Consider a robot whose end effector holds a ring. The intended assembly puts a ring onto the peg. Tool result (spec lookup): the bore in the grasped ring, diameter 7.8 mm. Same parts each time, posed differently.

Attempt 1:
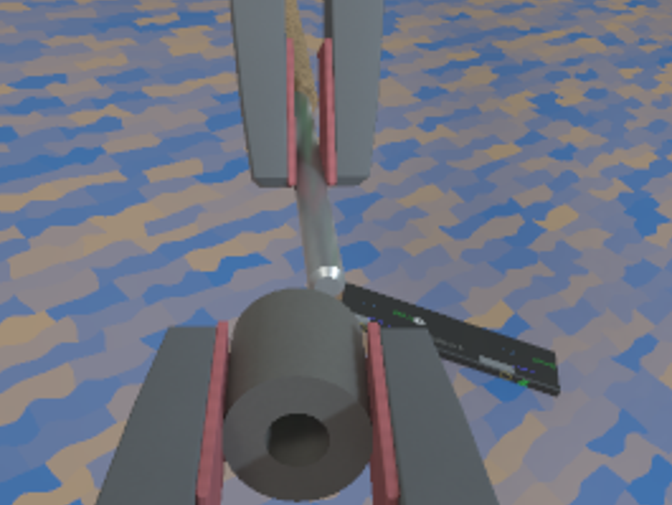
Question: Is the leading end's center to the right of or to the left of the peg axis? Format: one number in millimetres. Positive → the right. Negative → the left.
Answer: -5
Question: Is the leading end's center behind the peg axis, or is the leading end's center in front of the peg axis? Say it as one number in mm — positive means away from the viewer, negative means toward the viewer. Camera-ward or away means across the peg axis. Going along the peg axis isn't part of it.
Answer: -5
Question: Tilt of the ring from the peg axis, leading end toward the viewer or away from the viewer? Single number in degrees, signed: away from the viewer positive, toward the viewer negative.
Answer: 2
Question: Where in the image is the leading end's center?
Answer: [297, 344]

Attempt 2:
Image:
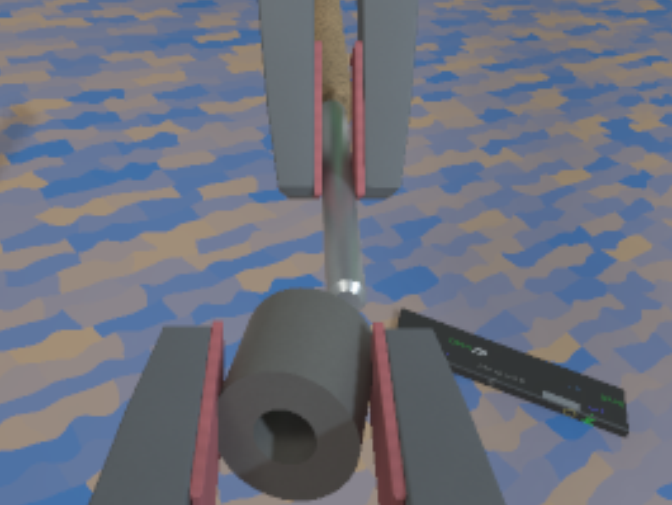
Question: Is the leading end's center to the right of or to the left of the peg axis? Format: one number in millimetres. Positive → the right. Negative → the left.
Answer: -5
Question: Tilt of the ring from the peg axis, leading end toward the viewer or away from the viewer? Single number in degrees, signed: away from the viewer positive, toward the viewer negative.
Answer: 1
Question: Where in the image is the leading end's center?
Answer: [311, 345]

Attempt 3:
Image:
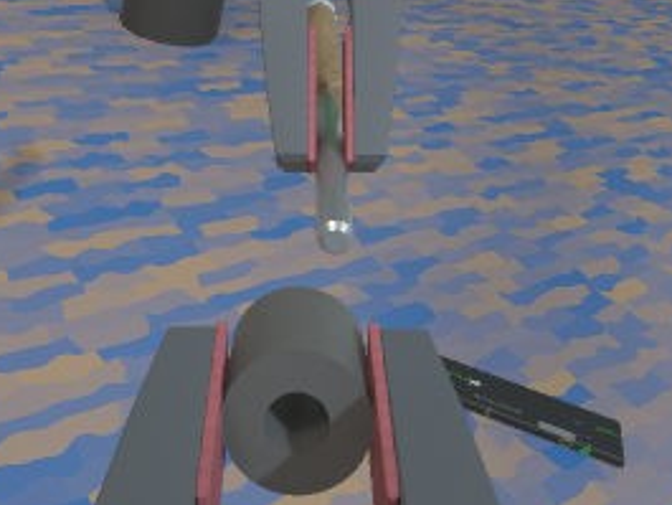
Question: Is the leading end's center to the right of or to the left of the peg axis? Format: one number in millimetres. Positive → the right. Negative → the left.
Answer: -6
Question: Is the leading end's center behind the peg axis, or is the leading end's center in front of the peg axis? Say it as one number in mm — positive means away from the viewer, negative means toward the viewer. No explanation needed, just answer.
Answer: 3
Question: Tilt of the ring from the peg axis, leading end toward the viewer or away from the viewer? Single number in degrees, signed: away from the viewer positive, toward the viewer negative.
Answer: 6
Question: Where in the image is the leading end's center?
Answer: [298, 349]

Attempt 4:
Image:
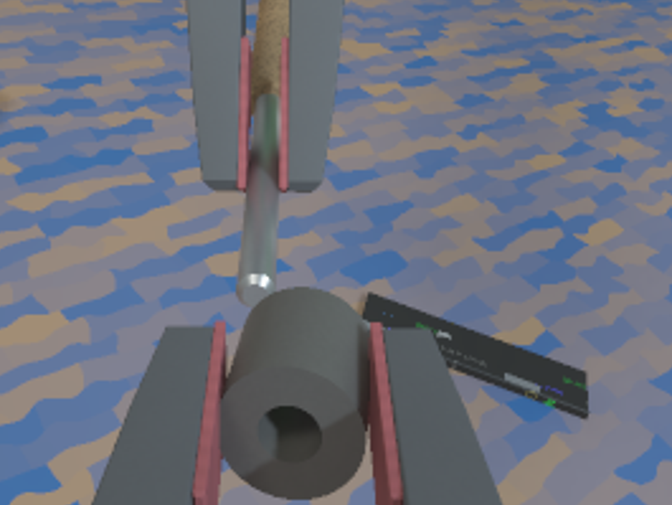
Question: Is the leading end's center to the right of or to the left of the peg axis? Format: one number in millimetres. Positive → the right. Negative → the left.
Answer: 8
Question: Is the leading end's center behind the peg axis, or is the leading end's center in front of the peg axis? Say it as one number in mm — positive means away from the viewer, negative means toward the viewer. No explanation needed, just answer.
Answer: -1
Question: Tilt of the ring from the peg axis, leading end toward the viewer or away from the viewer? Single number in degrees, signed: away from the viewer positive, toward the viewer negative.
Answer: 4
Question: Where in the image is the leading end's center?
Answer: [306, 345]

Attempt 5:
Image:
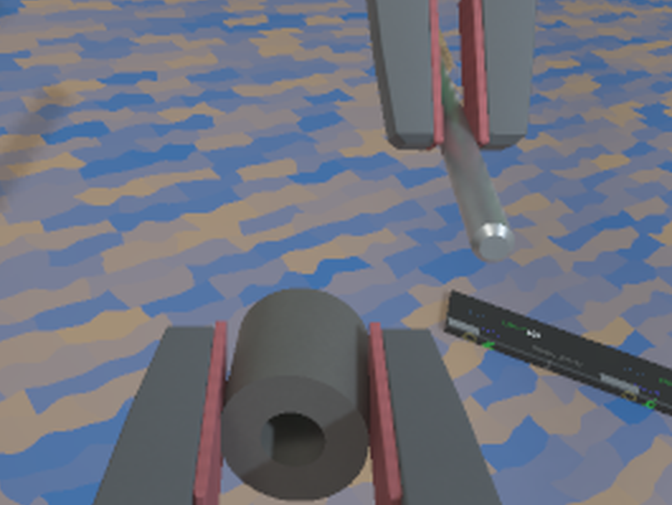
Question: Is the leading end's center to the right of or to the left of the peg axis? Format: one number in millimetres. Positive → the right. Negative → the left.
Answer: -28
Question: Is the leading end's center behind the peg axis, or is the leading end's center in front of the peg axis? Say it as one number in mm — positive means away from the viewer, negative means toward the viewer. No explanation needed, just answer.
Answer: 9
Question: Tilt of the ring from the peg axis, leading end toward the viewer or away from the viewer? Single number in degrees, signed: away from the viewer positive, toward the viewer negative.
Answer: 1
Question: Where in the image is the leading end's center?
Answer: [303, 344]

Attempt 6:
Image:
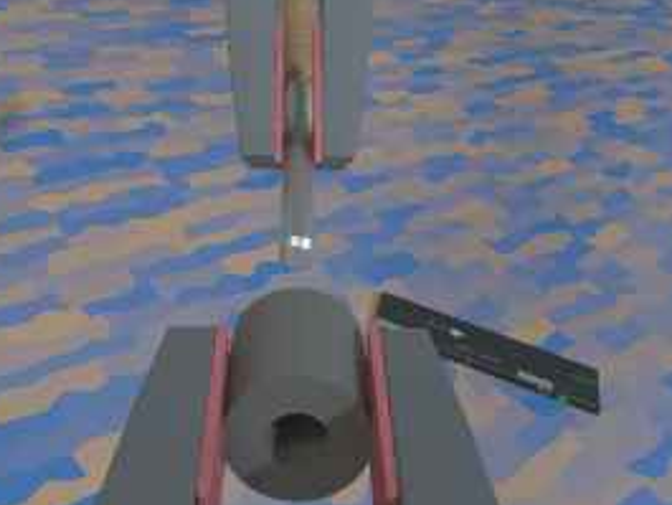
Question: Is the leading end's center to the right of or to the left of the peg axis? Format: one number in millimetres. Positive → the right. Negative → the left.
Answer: 0
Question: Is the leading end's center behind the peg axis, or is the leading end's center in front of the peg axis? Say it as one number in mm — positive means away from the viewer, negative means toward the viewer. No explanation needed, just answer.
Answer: 0
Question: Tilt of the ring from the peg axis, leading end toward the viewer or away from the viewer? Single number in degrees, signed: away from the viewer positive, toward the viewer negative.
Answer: 0
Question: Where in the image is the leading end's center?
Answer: [297, 344]
